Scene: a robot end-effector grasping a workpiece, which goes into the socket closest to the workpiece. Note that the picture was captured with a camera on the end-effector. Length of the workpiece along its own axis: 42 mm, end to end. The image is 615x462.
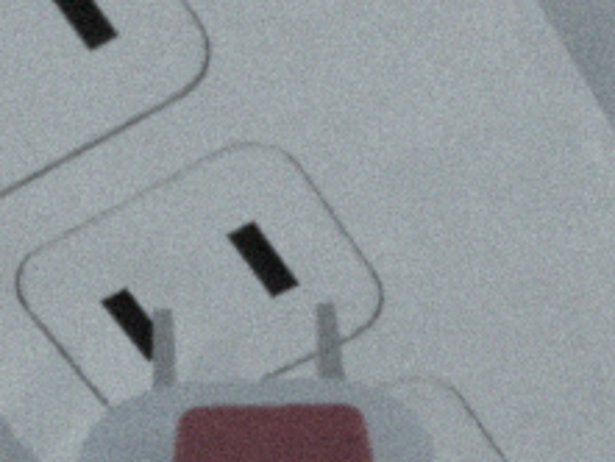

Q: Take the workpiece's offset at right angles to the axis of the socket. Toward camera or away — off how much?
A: 2.3 mm toward the camera.
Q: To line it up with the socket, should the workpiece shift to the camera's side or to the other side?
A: the other side
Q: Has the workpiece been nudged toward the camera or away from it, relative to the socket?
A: Toward it
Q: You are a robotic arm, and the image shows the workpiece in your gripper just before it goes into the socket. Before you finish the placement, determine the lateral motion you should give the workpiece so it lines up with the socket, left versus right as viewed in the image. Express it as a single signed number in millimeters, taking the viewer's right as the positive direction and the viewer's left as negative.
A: -3.7 mm
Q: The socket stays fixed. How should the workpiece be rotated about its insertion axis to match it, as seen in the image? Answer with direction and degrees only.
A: counterclockwise 30.3 degrees
